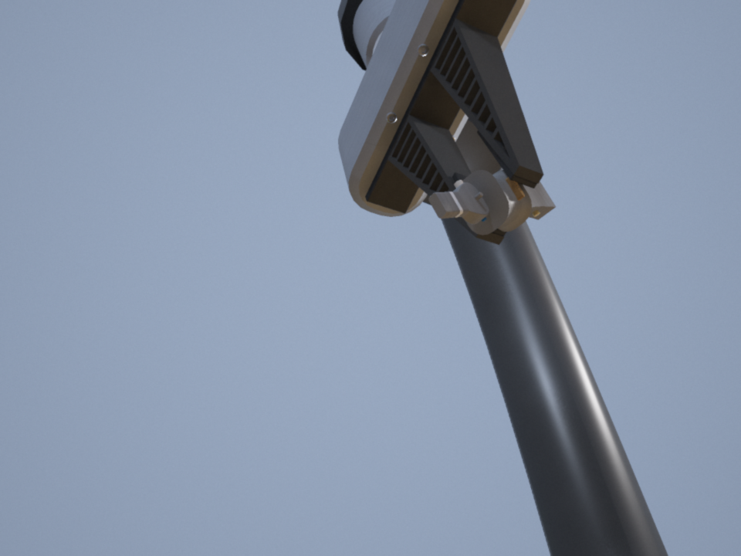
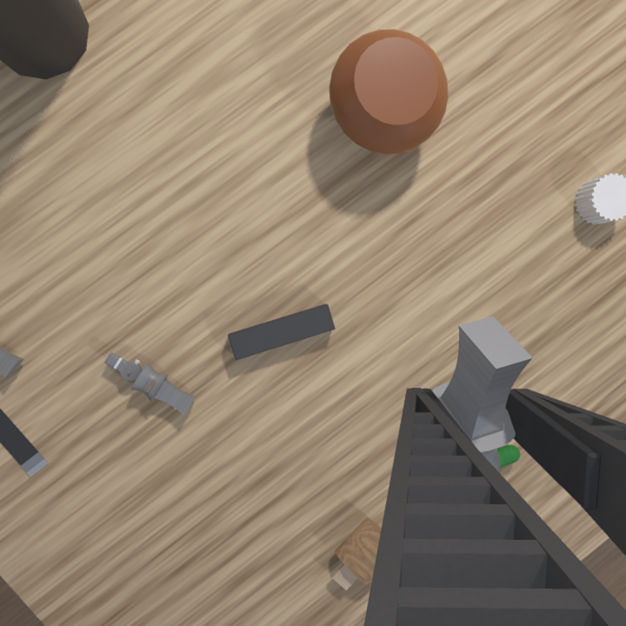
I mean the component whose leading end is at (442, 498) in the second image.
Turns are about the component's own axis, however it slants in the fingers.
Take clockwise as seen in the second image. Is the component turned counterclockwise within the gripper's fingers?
Yes
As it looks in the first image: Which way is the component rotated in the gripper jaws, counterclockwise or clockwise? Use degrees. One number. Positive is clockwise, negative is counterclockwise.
+21
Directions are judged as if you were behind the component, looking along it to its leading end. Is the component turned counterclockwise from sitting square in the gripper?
Yes
